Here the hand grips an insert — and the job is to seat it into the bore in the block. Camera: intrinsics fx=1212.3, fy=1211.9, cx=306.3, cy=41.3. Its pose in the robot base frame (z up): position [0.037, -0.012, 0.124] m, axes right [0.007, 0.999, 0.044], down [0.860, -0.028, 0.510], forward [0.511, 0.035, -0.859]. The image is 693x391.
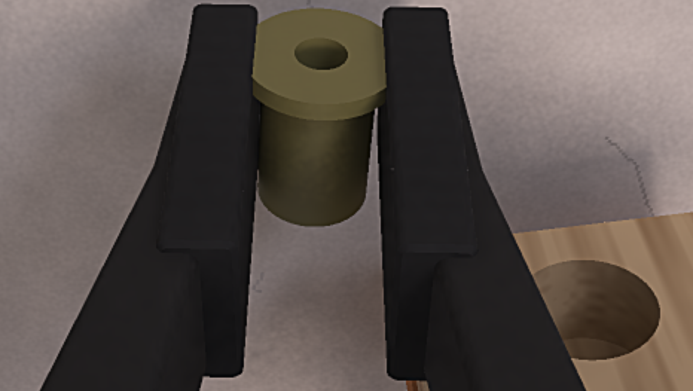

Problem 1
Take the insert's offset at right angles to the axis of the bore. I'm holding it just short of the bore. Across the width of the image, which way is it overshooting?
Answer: To the left.

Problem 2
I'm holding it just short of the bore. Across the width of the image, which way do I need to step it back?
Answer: To the right.

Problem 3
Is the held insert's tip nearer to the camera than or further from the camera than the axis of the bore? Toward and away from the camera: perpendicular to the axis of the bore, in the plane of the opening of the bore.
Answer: Further

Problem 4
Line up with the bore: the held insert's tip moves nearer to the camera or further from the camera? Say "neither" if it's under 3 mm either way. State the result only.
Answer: Nearer

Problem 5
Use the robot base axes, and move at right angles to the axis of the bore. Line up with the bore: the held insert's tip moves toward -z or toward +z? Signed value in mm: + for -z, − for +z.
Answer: -8.9

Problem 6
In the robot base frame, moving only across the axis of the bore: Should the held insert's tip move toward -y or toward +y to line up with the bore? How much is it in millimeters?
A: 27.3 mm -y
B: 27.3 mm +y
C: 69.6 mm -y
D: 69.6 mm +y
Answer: B

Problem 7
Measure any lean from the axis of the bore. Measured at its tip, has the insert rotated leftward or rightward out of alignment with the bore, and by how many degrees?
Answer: Leftward, 10°

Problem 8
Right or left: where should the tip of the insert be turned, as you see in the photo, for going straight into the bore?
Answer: right

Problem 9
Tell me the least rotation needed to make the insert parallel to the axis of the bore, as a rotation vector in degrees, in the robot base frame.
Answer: [1, -6, 9]

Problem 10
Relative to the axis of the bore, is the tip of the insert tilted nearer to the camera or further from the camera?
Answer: Further

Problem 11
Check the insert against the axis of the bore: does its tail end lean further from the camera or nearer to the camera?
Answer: Nearer

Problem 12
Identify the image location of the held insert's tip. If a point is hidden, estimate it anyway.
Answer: [312, 188]

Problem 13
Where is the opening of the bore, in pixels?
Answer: [586, 307]

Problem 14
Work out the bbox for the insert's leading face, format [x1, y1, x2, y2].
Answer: [257, 152, 365, 226]

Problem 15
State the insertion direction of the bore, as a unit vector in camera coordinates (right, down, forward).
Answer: [0.12, 0.85, 0.51]

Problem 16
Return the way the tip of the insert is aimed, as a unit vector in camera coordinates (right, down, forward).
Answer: [-0.05, 0.81, 0.59]

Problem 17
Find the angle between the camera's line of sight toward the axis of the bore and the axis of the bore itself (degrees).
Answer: 46°

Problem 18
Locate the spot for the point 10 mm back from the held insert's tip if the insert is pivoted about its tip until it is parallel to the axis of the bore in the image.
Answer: [300, 111]

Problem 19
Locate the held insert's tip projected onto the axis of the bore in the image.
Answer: [586, 209]

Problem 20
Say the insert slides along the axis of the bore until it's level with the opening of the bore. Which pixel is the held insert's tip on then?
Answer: [325, 281]
